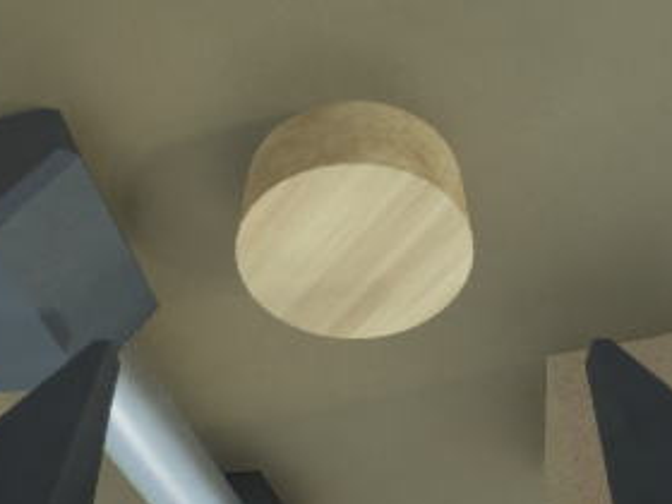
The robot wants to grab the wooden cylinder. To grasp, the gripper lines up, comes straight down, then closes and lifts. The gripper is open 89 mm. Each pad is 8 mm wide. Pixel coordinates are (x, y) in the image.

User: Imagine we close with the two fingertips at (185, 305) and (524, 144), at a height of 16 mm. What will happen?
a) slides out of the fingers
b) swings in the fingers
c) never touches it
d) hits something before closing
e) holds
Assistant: e
